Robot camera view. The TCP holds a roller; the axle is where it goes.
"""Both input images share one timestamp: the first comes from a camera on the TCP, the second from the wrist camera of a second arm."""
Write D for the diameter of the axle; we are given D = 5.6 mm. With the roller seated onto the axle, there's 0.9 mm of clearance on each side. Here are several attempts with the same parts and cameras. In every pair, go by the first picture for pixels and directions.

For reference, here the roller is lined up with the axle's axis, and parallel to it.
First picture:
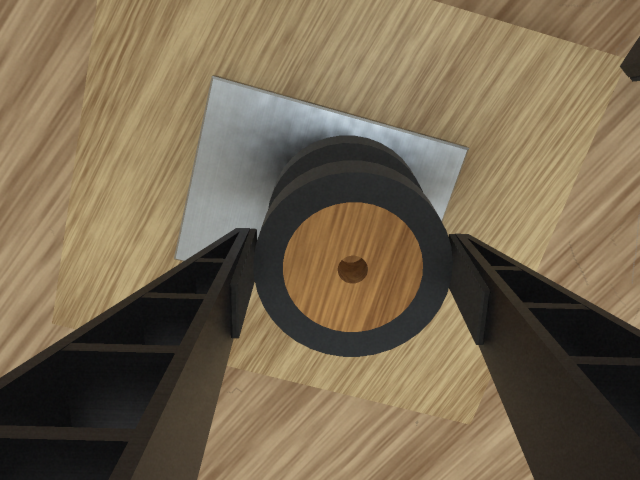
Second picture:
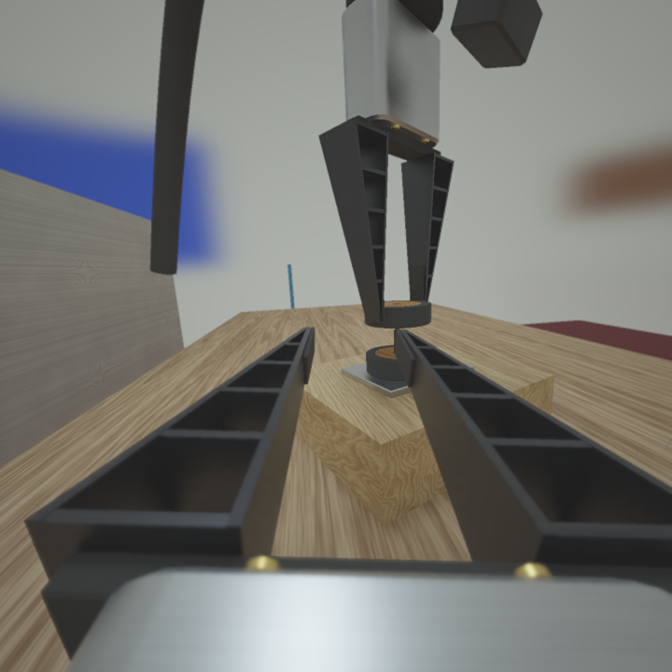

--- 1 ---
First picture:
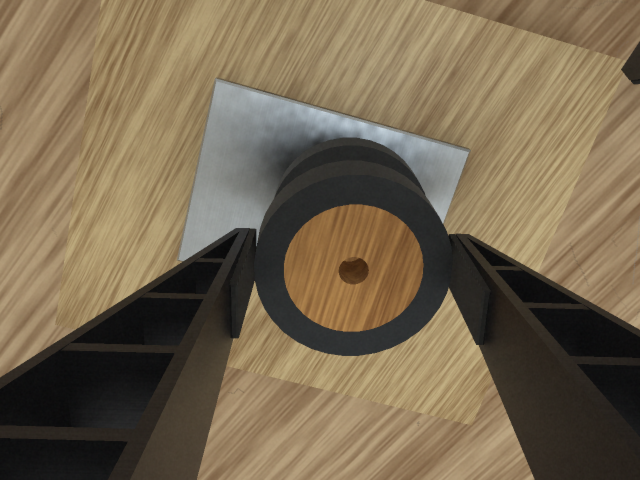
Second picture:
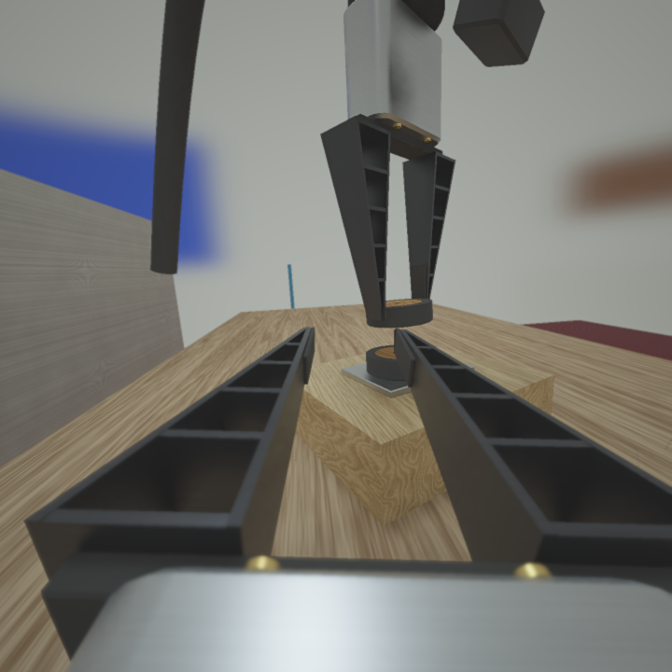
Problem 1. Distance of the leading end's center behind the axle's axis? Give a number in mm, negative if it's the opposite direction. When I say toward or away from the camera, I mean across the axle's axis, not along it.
-1.1

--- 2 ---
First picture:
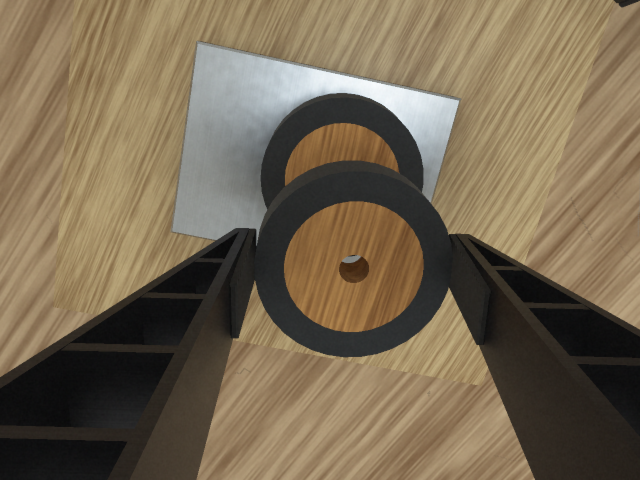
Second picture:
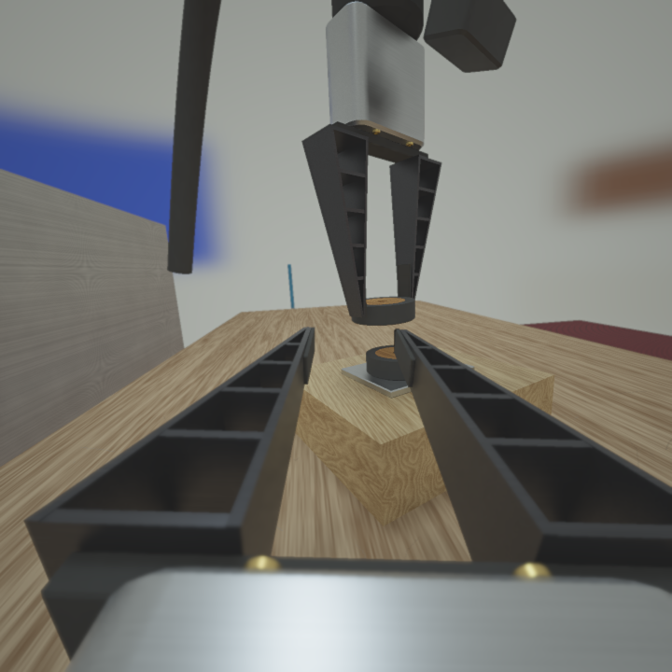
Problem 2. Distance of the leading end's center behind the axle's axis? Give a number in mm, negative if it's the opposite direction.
12.8
